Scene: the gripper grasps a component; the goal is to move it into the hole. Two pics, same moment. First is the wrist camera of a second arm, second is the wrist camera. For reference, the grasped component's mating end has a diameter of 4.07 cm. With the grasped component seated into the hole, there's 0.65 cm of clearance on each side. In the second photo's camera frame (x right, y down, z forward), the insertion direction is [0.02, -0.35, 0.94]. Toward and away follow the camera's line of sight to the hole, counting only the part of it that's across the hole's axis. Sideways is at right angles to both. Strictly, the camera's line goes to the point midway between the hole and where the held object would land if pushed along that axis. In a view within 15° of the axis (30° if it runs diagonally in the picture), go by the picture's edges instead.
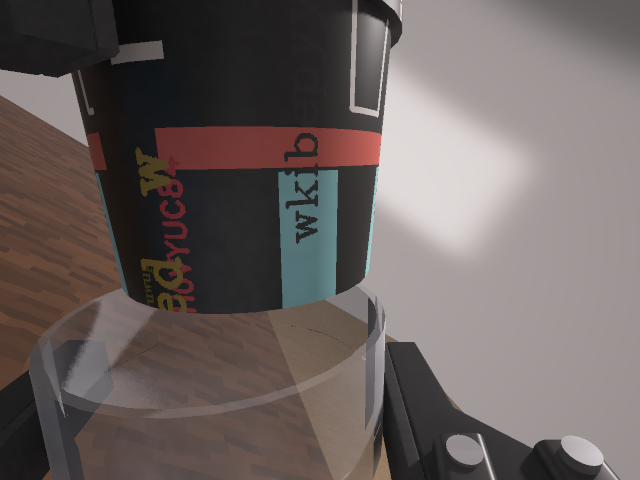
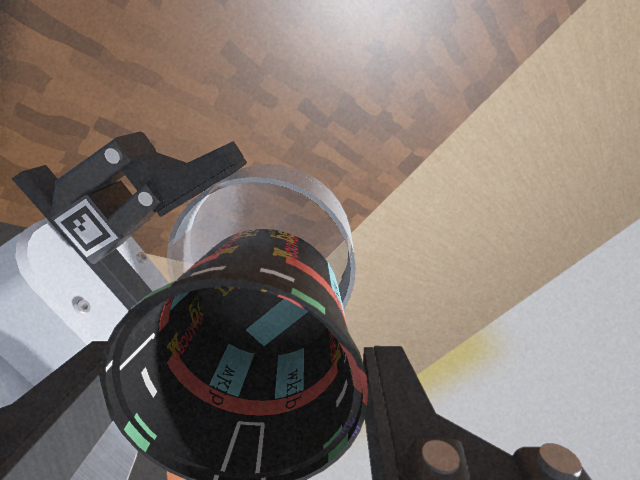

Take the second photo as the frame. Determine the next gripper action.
It's lined up and straight, so push it straight in.

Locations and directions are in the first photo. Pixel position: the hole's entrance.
(226, 309)

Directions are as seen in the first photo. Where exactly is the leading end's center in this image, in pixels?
(252, 266)

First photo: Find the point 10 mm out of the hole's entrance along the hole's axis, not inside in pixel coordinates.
(222, 255)

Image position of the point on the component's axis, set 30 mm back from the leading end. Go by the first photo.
(241, 84)

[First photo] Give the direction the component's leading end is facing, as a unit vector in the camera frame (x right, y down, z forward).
[0.02, 0.98, 0.22]

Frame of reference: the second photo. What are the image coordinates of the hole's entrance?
(261, 271)

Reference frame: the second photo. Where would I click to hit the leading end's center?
(266, 296)

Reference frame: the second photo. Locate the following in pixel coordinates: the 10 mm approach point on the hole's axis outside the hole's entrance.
(254, 286)

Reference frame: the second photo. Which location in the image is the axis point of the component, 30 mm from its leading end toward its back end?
(244, 369)

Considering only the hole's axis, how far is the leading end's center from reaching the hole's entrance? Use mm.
7.9 mm

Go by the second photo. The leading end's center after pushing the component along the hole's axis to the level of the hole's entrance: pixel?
(271, 283)

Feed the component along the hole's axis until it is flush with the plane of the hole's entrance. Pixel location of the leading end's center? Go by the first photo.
(255, 308)
